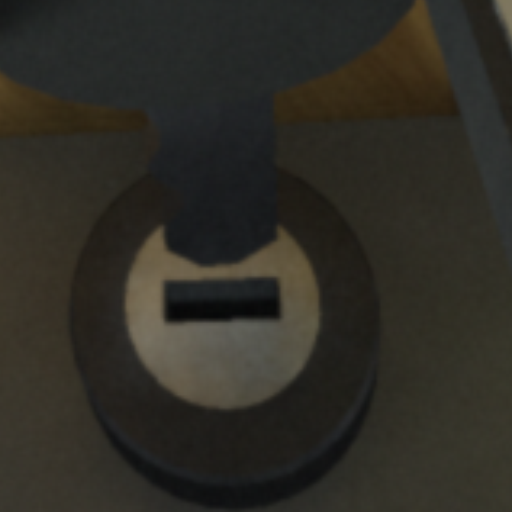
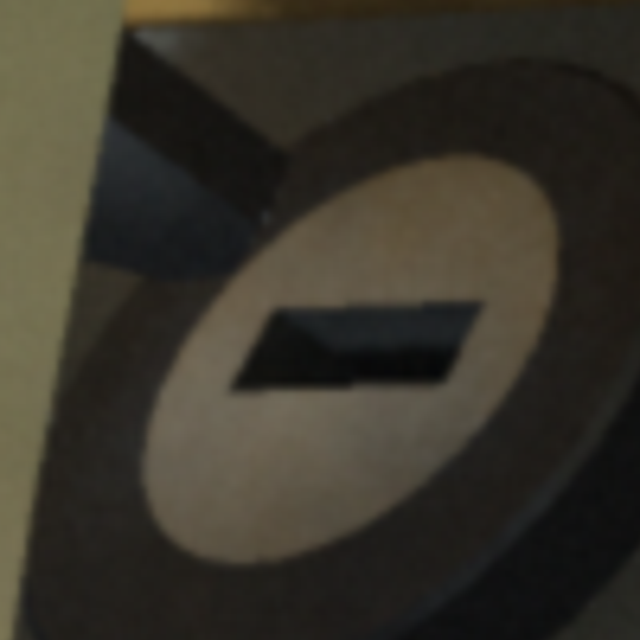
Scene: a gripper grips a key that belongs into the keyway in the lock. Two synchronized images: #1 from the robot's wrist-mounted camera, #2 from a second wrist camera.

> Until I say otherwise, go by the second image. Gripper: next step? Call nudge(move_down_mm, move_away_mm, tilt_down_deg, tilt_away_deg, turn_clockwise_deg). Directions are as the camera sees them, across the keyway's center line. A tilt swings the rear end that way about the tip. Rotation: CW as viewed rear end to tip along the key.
nudge(0.1, 0.2, 0, 0, 4)
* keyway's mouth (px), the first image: [221, 300]
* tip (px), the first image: [218, 248]
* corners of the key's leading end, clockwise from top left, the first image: [199, 233], [233, 230], [238, 264], [202, 267]
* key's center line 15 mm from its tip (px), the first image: [204, 132]
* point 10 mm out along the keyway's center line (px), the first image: [213, 237]
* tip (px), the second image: [219, 244]
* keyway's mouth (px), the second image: [358, 346]
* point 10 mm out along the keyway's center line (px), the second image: [179, 221]
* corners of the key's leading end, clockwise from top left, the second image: [204, 214], [270, 207], [235, 275], [167, 282]
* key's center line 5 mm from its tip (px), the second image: [120, 175]
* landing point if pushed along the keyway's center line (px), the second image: [364, 346]
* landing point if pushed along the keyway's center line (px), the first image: [224, 299]
